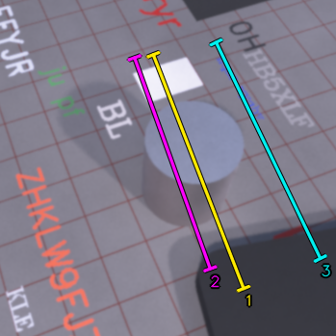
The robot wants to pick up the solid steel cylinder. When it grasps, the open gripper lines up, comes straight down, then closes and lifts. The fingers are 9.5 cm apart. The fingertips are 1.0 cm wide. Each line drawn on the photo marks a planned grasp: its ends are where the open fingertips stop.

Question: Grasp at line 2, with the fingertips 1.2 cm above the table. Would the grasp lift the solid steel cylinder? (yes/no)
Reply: yes
